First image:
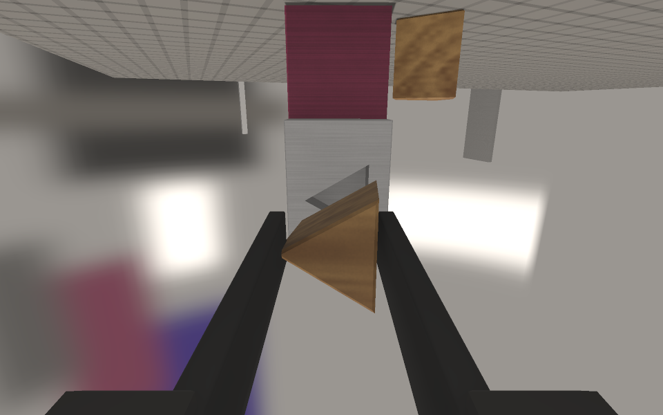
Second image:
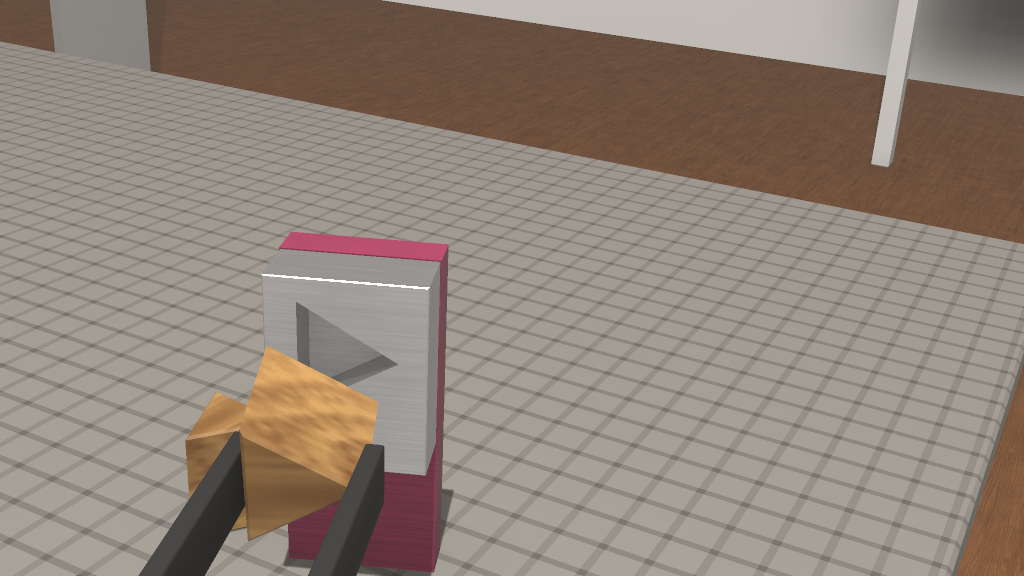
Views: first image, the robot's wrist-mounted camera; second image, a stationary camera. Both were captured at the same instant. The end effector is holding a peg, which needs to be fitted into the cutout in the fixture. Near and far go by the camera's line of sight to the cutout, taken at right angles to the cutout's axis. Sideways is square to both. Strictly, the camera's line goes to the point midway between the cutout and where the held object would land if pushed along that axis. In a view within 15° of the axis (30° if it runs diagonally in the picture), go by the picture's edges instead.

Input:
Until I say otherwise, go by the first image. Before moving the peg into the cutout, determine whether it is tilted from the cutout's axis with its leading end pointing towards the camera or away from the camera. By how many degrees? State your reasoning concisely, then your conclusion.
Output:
If it were straight, the peg would be seen about 20° from end-on
It's seen about 15° from end-on
Its tail end leans 20 - 15 = 5° towards the camera, so its leading end points away from the camera
=> 5° away
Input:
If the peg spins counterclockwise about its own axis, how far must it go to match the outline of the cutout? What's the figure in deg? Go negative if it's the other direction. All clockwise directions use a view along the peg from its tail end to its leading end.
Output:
0
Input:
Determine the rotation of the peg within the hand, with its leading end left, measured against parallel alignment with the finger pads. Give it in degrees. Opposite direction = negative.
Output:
-7
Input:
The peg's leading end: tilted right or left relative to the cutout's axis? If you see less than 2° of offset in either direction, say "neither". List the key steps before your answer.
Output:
Leading end at (350, 221)
30 mm back along its center line: (345, 243)
If it were straight, that would be at (355, 250)
The difference has a component of 8.9 px left
At about 2.97 px/mm, that's 8.9 / 2.97 = 3.0 mm
Its tail end leans asin(3.0 / 30) = 6° that way, so its leading end points right
=> right
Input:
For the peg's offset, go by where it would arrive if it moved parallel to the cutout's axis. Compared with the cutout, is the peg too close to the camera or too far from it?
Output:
Too far
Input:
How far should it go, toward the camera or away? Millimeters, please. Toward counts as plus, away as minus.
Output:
+1.2 mm
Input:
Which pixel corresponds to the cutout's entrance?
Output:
(346, 200)
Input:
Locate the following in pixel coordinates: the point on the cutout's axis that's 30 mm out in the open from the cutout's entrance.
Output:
(350, 220)
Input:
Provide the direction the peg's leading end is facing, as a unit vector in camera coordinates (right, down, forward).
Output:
[0.12, -0.21, 0.97]
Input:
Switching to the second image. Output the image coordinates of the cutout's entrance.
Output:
(330, 358)
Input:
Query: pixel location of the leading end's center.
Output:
(306, 398)
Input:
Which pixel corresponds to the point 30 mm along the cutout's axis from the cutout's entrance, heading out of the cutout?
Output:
(306, 404)
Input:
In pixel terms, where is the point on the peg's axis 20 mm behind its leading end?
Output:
(296, 438)
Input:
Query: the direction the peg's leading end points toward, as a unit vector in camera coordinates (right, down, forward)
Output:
[-0.01, -0.47, 0.88]
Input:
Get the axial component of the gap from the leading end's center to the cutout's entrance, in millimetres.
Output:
28.2
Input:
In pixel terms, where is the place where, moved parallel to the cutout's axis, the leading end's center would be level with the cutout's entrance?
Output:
(330, 355)
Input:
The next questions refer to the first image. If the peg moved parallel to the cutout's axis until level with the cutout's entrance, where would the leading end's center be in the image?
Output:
(347, 202)
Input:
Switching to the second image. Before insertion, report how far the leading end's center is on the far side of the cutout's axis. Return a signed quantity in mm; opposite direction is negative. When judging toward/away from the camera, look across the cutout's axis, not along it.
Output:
-0.9
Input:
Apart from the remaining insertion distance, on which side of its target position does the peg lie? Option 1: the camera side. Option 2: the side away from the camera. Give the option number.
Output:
1
